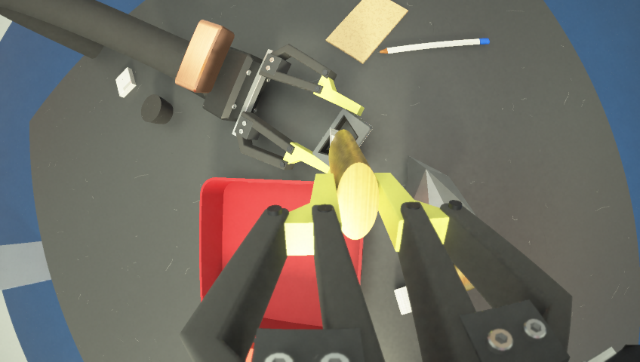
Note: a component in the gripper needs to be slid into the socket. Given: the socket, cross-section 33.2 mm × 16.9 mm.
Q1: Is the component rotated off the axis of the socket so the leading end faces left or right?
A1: left

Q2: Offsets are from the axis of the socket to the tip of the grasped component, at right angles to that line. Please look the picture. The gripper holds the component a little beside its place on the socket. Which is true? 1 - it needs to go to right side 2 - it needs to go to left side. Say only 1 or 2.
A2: 2

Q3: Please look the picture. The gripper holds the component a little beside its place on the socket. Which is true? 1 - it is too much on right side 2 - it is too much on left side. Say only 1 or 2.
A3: 1

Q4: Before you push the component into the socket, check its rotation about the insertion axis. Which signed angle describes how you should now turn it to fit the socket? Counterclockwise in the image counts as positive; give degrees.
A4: -34°

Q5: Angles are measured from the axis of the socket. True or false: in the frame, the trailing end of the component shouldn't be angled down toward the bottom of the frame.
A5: True

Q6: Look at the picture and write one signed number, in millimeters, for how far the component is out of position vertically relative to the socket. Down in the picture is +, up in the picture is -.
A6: +3.2 mm

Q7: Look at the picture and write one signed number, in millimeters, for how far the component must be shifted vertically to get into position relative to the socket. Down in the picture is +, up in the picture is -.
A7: -3.2 mm

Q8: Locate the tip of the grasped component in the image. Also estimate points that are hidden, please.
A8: [340, 147]

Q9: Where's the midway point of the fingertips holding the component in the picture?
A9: [353, 185]

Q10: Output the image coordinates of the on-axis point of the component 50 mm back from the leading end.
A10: [348, 173]

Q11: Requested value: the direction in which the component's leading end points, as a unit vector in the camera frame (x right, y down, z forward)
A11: [0.00, -0.36, 0.93]

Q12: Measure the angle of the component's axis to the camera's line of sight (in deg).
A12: 16°

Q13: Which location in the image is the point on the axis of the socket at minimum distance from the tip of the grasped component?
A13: [333, 143]

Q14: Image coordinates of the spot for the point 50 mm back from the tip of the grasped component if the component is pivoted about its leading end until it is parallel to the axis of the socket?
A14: [321, 156]

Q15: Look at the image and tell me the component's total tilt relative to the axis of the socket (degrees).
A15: 19°
